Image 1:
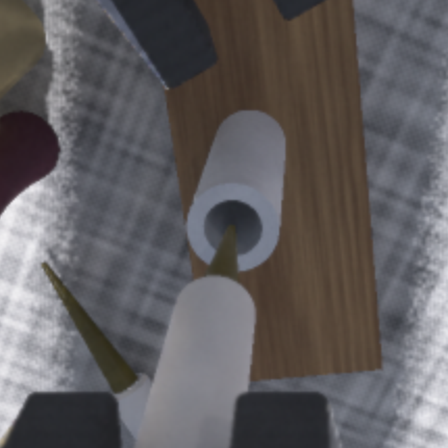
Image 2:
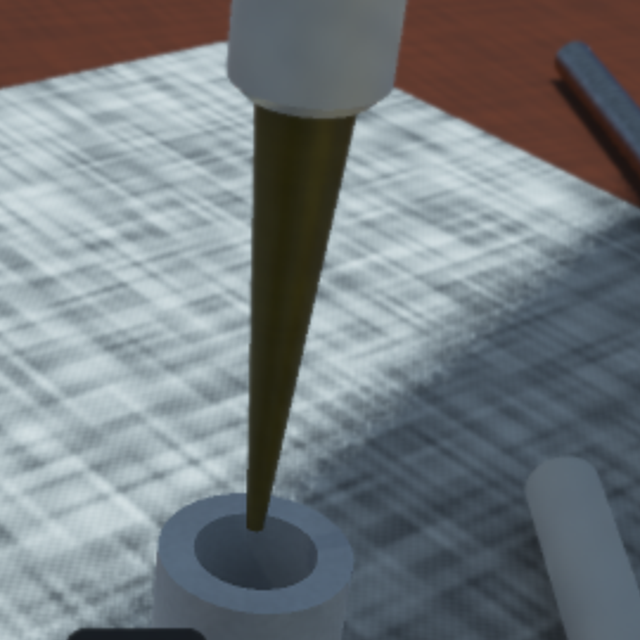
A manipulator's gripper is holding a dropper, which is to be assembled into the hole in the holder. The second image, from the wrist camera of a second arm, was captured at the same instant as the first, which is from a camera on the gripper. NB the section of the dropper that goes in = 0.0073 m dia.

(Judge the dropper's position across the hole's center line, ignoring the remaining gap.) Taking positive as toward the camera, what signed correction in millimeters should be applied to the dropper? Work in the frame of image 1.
-0.9 mm

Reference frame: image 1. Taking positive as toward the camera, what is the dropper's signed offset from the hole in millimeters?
+0.9 mm

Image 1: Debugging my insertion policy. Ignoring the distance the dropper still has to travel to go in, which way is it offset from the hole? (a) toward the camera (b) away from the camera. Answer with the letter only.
a
